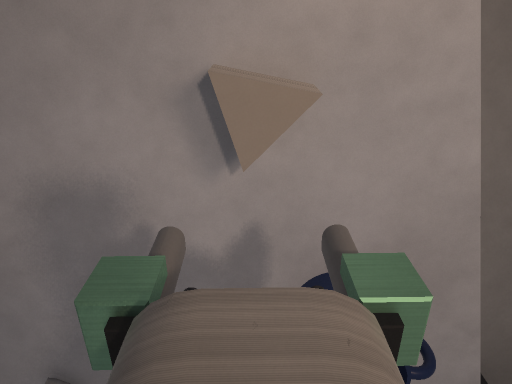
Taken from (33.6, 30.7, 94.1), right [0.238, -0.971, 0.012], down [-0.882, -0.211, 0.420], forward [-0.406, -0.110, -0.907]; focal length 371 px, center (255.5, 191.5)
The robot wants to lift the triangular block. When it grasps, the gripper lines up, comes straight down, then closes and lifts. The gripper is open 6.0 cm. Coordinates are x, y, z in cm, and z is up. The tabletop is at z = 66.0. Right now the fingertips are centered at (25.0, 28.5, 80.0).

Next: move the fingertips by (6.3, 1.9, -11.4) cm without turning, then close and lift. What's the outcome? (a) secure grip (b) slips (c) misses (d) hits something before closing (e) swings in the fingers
b
